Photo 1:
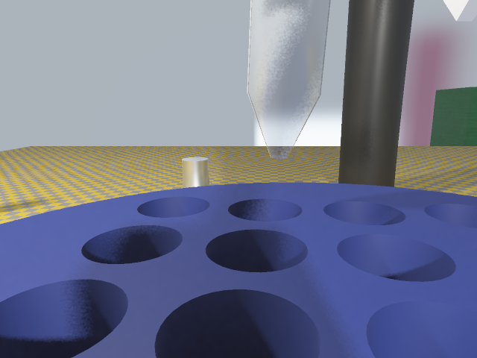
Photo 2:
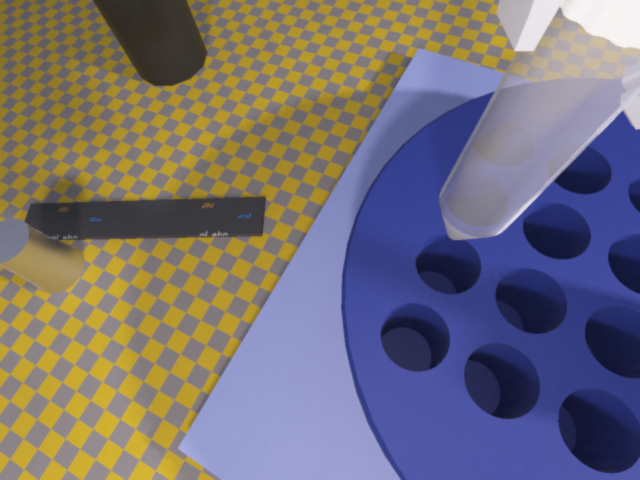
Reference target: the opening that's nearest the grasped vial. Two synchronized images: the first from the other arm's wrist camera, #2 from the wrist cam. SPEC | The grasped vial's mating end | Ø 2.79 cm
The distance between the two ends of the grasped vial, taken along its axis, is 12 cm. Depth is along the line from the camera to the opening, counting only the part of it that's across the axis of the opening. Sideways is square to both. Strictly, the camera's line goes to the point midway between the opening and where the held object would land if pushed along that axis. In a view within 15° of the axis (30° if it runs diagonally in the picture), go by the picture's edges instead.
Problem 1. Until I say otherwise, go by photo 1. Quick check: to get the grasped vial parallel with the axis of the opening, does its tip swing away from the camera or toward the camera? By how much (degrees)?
Toward, 5 degrees
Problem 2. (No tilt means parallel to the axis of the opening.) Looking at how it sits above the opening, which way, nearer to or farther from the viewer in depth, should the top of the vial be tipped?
Away from the viewer
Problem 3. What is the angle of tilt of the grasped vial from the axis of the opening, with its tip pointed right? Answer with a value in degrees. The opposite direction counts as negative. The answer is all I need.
-3
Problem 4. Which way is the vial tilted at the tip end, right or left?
Left
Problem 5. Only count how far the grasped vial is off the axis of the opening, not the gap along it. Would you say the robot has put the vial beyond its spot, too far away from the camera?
Yes
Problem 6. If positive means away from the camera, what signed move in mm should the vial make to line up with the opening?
-3.0 mm
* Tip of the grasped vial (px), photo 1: (278, 156)
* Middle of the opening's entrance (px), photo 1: (264, 208)
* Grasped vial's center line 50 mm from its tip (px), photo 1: (288, 21)
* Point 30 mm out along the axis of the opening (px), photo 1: (265, 135)
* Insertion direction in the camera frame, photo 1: [0.01, 0.98, 0.21]
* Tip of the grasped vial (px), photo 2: (454, 232)
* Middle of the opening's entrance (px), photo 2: (448, 263)
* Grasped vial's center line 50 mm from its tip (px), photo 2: (504, 165)
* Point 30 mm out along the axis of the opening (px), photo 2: (462, 237)
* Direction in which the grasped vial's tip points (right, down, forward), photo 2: [-0.01, 0.41, 0.91]
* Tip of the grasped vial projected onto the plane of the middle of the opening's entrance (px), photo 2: (445, 251)
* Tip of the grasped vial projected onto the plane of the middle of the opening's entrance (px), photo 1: (278, 206)
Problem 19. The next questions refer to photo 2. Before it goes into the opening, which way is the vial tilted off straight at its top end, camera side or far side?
Far side
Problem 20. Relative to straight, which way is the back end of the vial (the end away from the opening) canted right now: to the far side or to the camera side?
Far side
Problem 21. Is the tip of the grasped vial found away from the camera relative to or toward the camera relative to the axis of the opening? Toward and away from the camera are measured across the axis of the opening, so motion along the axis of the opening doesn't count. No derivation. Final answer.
Away
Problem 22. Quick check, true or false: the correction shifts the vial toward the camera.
True
